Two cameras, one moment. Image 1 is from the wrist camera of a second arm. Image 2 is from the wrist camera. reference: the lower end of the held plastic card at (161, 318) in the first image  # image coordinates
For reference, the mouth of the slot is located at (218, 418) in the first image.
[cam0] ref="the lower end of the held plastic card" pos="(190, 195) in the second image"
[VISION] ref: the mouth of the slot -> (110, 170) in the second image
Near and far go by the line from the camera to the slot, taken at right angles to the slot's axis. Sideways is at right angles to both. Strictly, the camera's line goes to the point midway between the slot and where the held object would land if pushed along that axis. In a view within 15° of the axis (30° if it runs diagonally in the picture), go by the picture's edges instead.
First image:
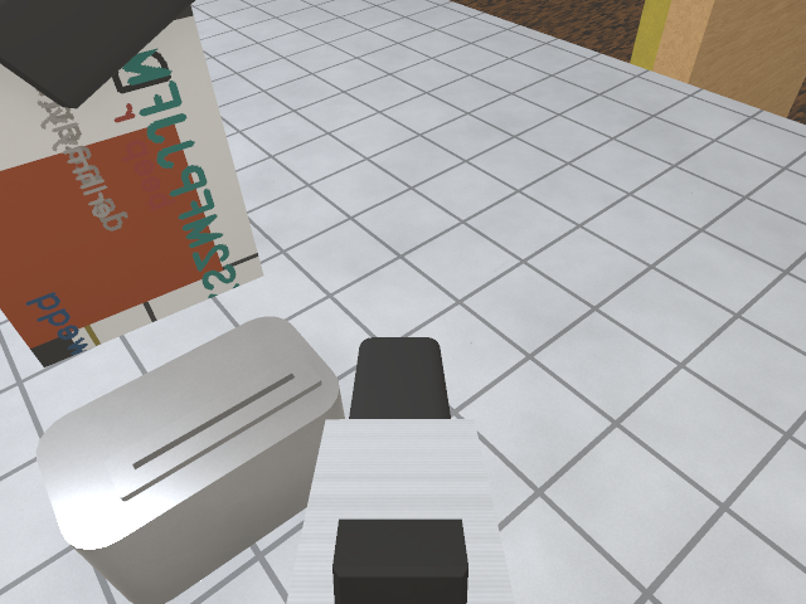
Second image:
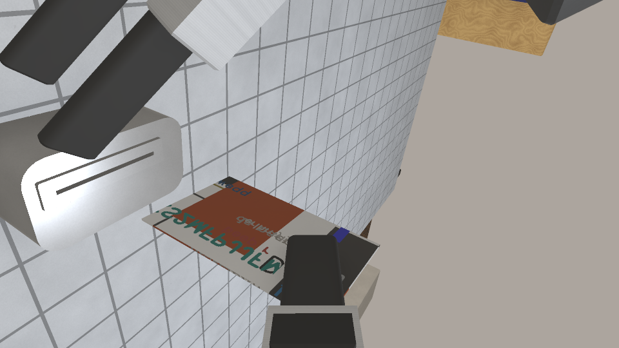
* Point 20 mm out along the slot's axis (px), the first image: (201, 380)
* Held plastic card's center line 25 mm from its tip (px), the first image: (123, 237)
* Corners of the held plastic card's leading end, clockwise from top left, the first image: (50, 363), (257, 276), (259, 278), (50, 365)
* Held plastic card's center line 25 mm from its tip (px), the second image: (232, 216)
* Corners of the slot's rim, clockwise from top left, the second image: (55, 191), (153, 151), (153, 154), (57, 195)
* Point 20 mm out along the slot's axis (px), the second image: (135, 184)
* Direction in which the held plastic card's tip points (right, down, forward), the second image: [-0.86, -0.35, 0.38]
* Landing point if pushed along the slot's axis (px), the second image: (114, 156)
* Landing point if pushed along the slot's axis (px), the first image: (218, 439)
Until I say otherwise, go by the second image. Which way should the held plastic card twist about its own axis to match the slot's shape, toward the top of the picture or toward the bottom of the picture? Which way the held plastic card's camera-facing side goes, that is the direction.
Down
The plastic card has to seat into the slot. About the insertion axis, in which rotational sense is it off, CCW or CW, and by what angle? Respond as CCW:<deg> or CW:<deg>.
CW:4
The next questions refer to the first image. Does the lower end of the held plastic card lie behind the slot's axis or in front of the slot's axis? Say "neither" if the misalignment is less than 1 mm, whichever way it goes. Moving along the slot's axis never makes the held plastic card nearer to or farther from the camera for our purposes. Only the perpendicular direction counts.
In front
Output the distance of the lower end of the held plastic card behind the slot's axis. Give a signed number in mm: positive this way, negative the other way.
-7.6
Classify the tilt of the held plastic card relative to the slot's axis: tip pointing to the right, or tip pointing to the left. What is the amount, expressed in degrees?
0°
